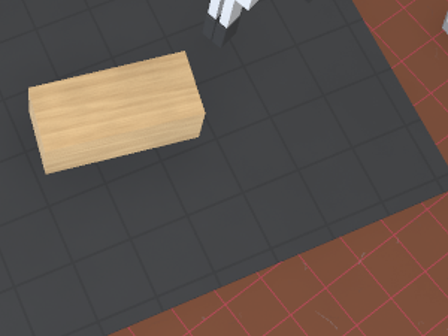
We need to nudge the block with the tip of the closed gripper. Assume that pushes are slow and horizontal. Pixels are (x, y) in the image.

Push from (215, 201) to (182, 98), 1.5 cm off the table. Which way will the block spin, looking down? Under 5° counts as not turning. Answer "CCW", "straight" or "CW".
CCW
